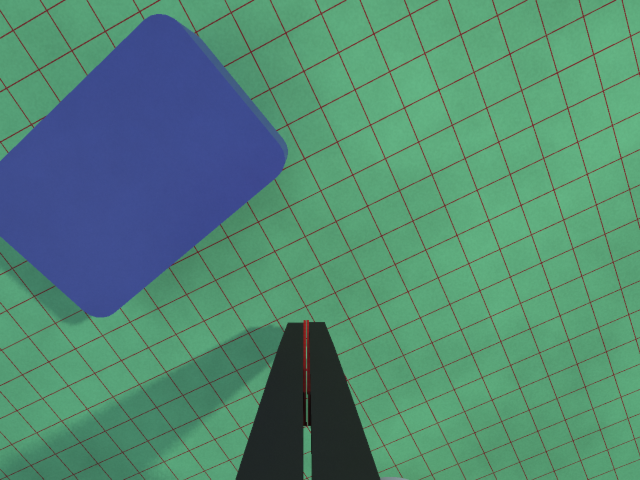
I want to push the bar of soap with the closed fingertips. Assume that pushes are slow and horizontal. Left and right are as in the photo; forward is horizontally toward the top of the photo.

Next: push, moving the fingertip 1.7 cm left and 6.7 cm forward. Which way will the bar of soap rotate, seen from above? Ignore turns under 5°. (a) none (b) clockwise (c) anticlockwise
c
